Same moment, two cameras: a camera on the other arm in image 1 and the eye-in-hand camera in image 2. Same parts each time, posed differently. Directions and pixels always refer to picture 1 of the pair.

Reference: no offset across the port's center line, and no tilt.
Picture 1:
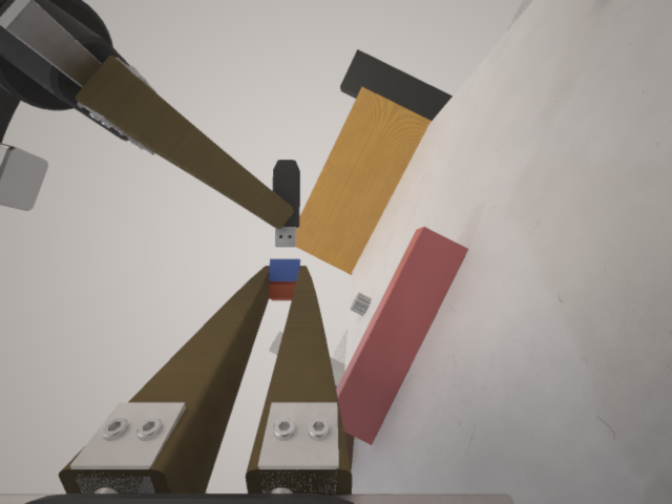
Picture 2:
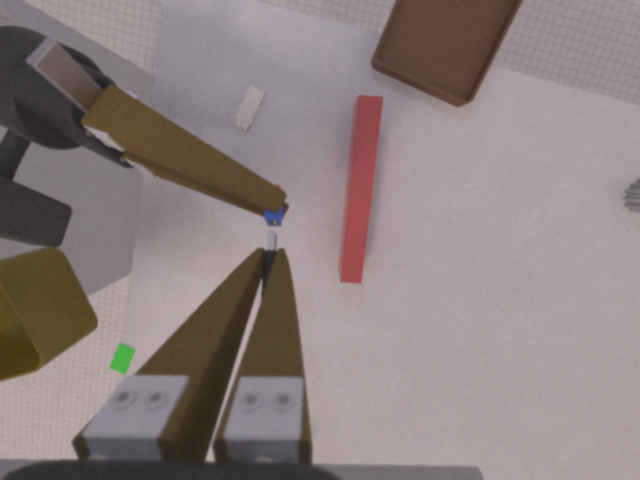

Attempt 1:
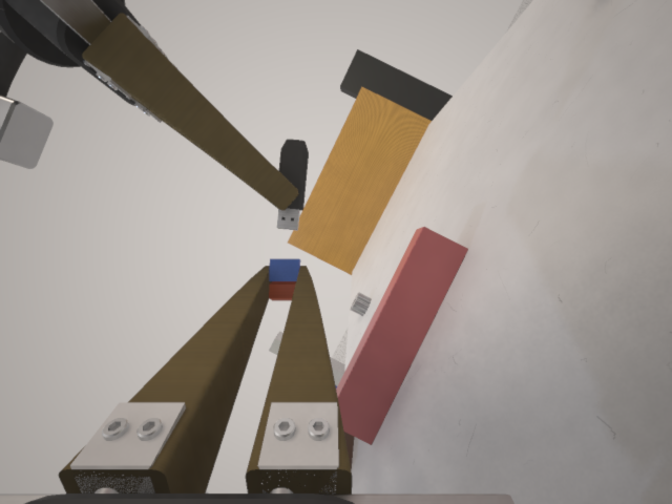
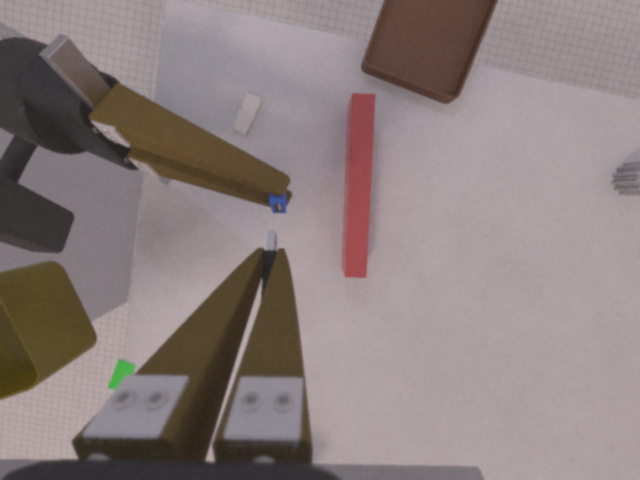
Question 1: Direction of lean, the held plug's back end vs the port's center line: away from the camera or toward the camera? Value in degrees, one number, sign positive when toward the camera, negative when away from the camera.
3.8

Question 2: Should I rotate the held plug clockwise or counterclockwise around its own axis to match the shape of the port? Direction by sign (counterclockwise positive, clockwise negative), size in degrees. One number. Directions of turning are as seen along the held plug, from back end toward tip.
0.0

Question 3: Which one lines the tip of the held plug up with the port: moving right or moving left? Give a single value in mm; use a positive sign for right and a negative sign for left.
-0.9

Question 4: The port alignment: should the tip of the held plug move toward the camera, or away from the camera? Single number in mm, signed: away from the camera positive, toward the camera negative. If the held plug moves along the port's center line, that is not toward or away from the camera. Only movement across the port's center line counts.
3.7
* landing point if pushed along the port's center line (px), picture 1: (287, 258)
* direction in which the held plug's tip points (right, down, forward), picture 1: [-0.09, 1.00, -0.04]
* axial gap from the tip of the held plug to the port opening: 17.3 mm

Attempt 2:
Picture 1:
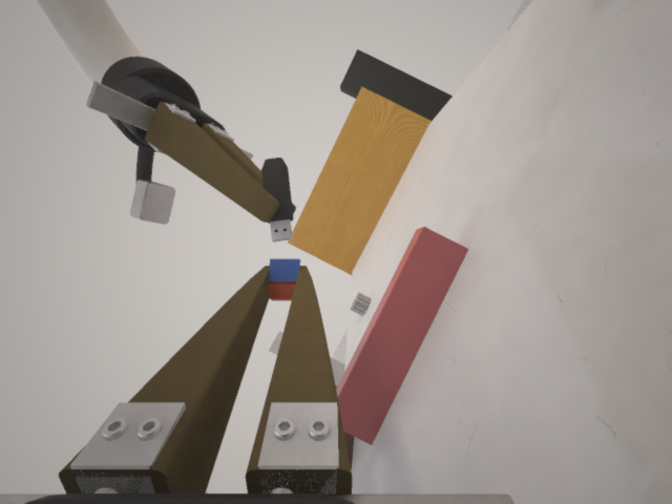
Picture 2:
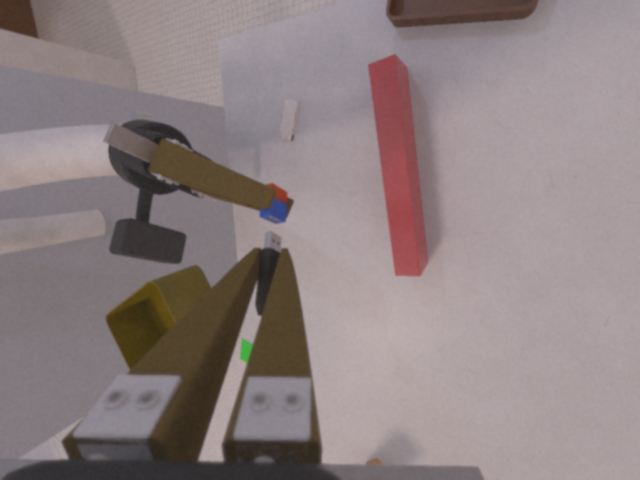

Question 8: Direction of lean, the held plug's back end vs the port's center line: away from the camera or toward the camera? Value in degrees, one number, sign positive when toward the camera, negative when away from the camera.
-5.4

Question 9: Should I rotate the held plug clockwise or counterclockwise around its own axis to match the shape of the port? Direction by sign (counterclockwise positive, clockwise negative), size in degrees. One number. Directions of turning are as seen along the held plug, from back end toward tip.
1.6

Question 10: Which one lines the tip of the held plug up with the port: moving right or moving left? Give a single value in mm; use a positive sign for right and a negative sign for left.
2.0

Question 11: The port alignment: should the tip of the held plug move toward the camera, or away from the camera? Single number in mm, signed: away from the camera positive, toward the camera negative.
-4.2
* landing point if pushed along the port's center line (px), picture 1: (282, 259)
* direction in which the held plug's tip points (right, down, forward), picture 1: [0.13, 0.98, -0.17]
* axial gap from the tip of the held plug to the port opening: 11.6 mm

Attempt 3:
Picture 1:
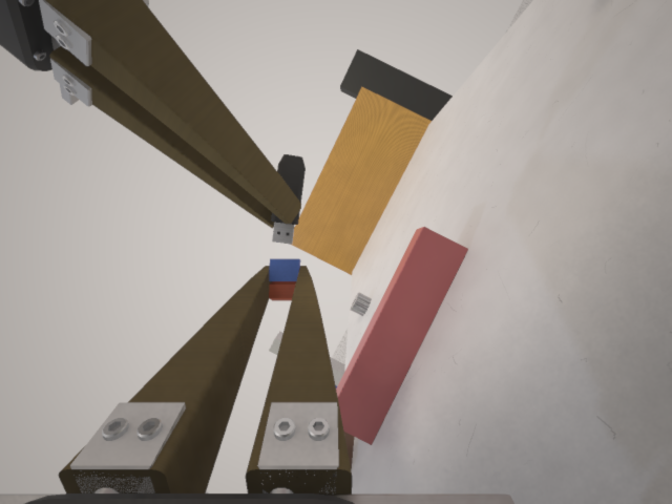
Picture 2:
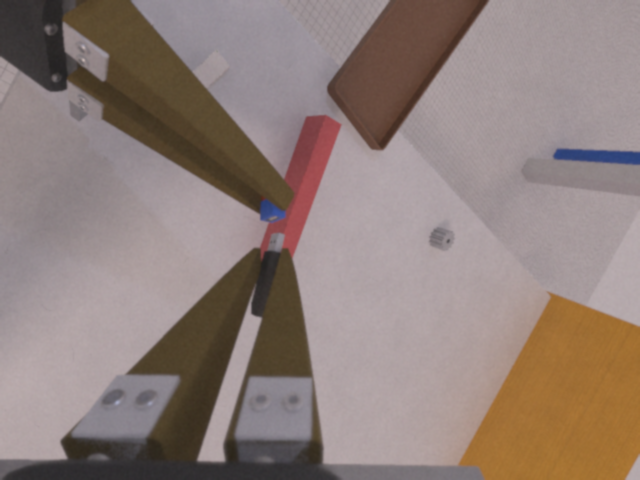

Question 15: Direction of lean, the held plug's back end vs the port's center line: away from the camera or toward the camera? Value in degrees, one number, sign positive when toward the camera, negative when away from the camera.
8.6

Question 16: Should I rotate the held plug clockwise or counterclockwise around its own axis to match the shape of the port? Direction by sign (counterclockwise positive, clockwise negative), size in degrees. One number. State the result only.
-6.0

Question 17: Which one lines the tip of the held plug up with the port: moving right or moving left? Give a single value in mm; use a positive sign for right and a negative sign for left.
2.1

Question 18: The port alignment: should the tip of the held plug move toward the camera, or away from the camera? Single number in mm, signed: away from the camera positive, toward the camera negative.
-3.8
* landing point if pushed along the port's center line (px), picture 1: (281, 259)
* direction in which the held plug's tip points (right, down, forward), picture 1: [-0.13, 0.99, 0.04]
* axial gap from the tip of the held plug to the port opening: 10.0 mm

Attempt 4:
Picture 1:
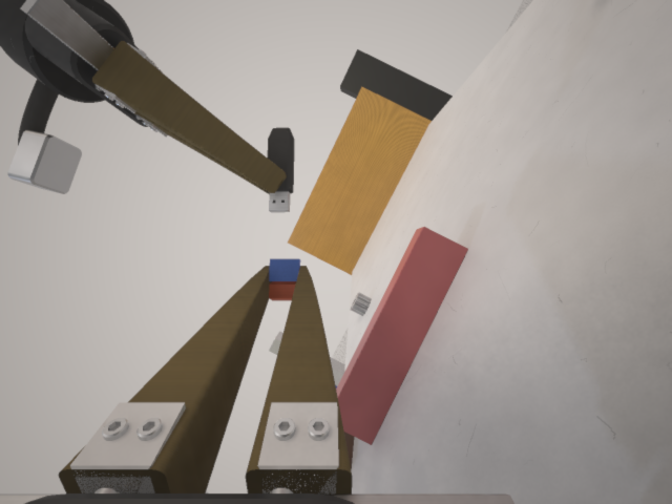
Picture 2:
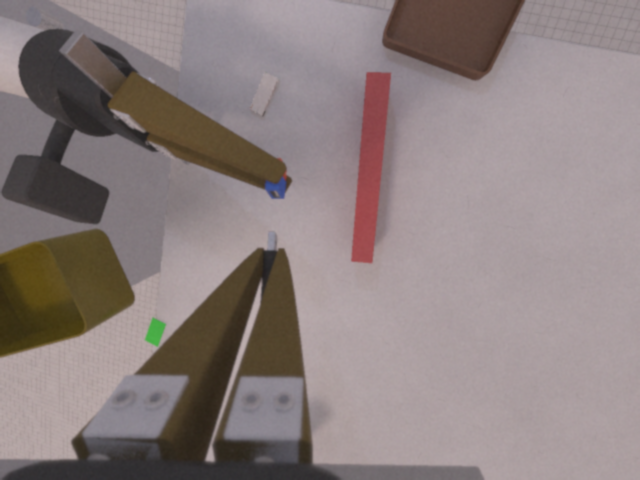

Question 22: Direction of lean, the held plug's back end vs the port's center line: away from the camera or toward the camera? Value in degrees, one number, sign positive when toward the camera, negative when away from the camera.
-1.2

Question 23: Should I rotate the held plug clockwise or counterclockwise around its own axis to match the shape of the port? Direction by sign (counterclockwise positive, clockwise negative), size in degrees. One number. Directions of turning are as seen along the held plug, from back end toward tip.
7.0

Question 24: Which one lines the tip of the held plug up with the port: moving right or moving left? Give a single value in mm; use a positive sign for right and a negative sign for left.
4.0

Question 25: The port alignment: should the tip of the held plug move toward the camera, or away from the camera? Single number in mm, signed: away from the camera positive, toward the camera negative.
-2.9
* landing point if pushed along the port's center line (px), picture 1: (278, 259)
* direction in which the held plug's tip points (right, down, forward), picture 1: [-0.01, 0.99, -0.11]
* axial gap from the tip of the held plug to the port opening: 28.9 mm
